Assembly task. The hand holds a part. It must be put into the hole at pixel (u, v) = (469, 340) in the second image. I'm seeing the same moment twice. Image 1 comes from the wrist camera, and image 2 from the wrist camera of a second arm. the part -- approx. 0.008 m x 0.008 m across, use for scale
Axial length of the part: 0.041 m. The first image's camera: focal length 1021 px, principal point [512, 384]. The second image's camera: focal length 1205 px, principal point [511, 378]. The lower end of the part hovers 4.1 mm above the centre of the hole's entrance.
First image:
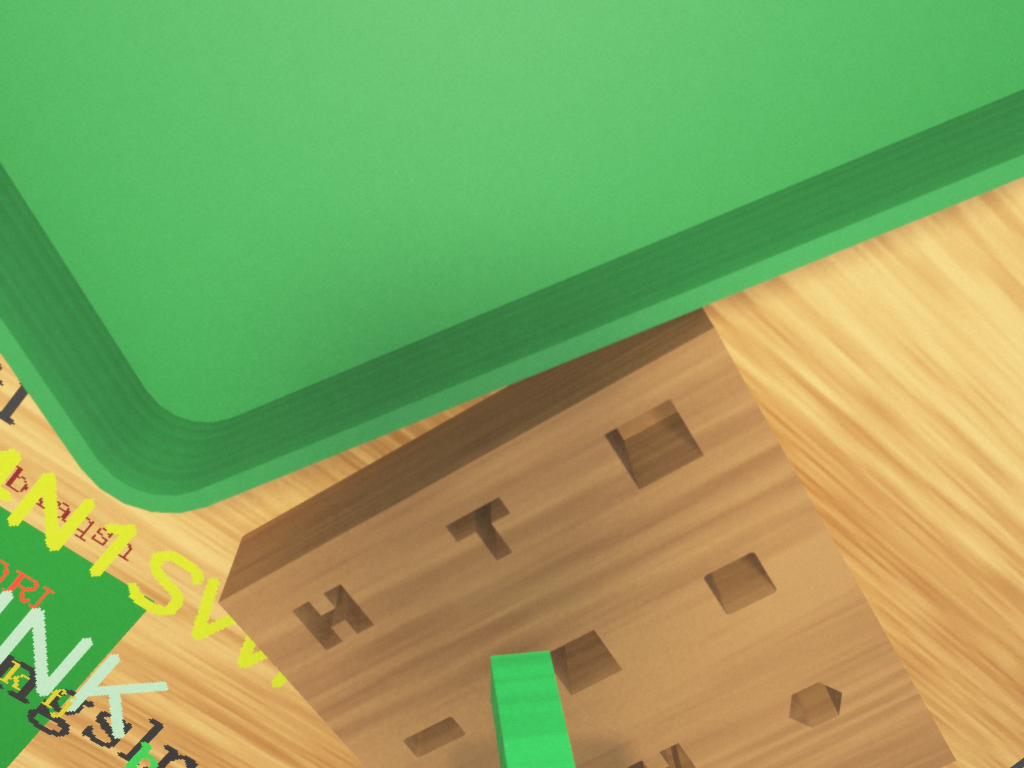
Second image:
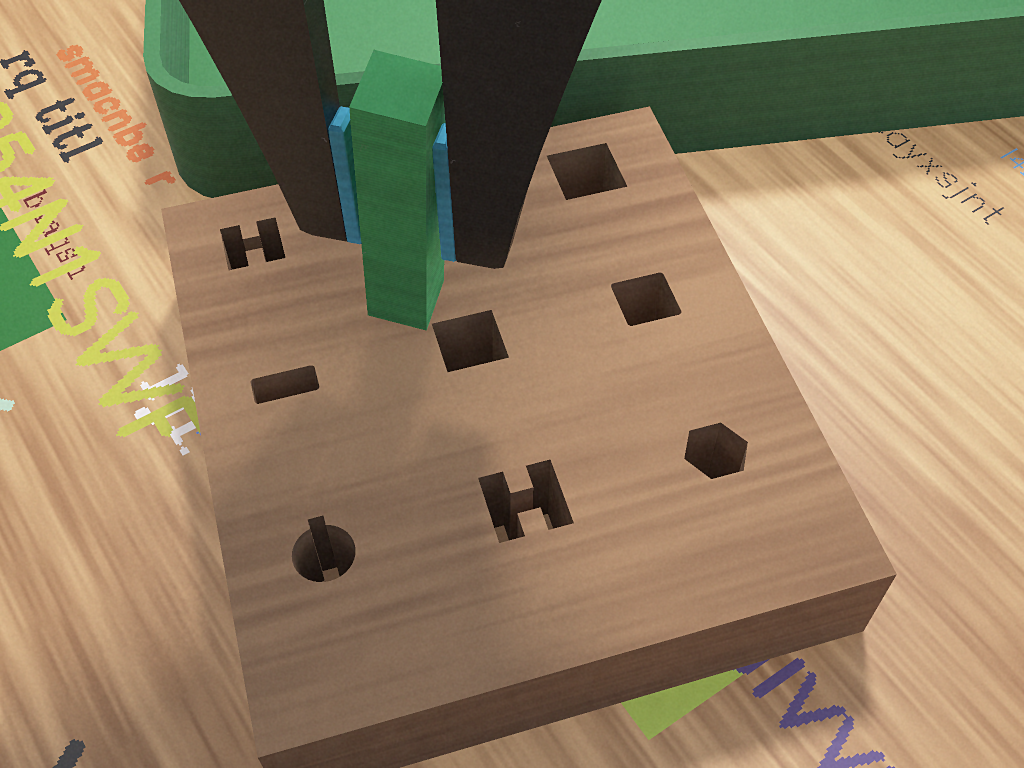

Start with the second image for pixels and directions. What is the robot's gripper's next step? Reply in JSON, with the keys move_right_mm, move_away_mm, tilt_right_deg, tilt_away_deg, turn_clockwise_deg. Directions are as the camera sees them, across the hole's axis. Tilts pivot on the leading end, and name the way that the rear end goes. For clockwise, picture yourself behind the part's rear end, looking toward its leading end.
{"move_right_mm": 8.0, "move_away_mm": -4.8, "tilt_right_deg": -3, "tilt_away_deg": 8, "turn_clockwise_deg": -31}
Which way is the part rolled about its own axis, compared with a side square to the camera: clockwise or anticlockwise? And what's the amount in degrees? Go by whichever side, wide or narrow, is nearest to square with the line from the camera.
clockwise, 19°
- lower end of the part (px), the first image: [519, 674]
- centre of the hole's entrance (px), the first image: [582, 663]
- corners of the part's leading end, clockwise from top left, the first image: [490, 656], [549, 650], [547, 692], [490, 698]
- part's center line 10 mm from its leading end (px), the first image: [530, 732]
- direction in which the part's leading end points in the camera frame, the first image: [-0.13, -0.50, 0.85]
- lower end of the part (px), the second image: [406, 297]
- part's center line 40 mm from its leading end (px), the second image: [399, 94]
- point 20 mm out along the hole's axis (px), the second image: [464, 239]
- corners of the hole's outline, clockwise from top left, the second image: [431, 323], [491, 309], [509, 357], [447, 372]
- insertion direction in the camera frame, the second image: [0.00, 0.58, 0.82]
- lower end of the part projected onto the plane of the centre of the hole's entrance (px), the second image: [408, 317]
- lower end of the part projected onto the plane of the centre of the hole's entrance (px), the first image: [518, 654]
